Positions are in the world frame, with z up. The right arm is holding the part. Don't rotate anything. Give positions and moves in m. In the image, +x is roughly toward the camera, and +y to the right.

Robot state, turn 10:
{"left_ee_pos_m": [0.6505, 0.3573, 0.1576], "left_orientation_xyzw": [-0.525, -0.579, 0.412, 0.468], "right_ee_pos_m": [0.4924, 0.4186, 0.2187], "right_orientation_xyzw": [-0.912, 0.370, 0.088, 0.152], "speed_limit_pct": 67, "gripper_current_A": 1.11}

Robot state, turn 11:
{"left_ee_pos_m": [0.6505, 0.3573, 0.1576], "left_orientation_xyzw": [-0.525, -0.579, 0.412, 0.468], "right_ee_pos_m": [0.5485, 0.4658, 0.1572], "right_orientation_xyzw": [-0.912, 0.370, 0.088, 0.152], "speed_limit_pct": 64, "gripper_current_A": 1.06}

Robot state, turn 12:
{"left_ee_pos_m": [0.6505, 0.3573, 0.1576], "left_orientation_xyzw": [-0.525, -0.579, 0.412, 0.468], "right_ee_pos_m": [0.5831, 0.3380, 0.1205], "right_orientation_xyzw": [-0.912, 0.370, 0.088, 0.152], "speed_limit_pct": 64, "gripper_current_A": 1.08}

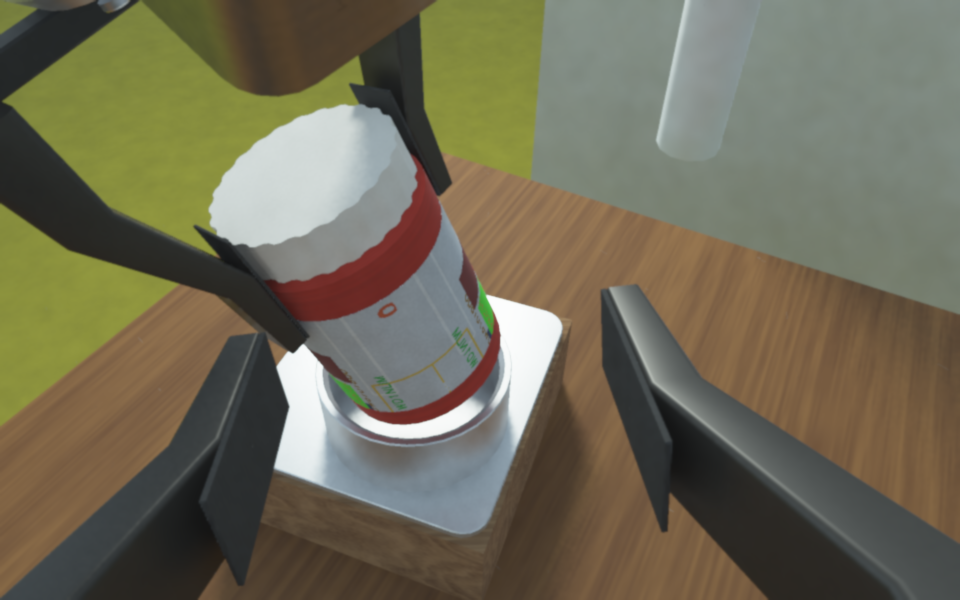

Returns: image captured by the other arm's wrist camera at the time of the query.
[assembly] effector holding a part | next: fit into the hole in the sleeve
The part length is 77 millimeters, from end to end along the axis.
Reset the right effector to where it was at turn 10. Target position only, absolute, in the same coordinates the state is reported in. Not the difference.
[0.4924, 0.4186, 0.2187]

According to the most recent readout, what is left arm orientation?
[-0.525, -0.579, 0.412, 0.468]

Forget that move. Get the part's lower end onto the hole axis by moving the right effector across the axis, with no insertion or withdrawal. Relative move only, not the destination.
[-0.0045, -0.0037, 0.0000]
